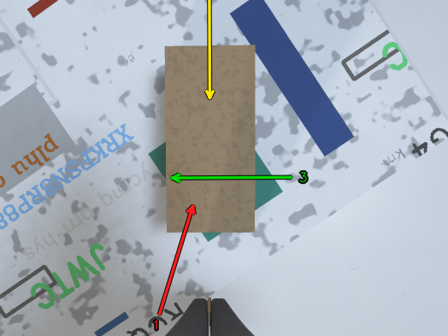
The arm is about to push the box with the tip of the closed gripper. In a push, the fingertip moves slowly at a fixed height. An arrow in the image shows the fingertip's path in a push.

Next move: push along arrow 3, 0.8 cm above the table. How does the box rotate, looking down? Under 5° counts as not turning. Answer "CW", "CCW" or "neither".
CW

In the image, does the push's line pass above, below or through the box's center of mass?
Below it

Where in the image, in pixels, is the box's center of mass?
(210, 144)

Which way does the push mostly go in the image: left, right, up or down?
left

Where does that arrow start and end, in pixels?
From (291, 177) to (172, 177)
